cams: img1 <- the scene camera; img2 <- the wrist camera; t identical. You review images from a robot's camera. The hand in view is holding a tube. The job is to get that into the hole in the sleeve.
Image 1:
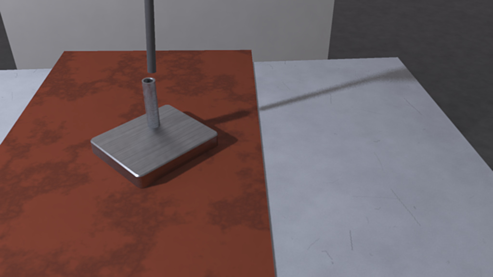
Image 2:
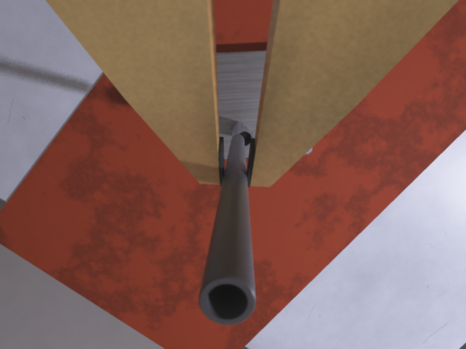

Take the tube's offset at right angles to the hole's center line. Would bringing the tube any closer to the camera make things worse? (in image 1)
No

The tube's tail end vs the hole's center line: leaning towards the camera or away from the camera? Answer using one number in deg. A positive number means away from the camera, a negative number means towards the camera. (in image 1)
2

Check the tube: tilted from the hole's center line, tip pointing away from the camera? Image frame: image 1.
no

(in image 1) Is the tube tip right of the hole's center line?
yes

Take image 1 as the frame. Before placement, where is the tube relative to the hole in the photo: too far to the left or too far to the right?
It's too far to the right.

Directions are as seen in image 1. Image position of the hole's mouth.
(148, 80)

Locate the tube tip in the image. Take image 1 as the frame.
(151, 71)

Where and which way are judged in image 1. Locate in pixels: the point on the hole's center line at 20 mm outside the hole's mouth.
(145, 59)

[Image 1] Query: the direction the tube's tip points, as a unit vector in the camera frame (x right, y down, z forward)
[-0.06, 0.85, 0.52]

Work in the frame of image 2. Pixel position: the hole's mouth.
(244, 138)

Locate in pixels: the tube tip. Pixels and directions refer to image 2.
(237, 140)

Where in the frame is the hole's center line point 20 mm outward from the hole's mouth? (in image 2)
(248, 144)

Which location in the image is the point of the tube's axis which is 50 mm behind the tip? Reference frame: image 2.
(236, 159)

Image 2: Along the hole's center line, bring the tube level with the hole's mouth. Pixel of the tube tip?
(236, 139)

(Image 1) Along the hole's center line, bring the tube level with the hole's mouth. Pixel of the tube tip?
(152, 78)

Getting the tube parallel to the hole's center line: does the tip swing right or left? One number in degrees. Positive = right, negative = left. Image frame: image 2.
-5
